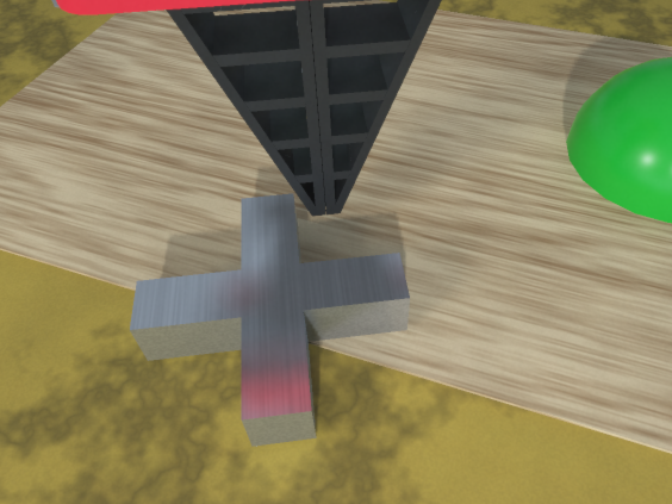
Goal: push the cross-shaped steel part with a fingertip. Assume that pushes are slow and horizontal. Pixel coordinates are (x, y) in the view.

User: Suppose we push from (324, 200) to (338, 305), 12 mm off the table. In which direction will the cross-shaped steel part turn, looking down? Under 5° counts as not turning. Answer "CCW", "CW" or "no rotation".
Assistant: CW
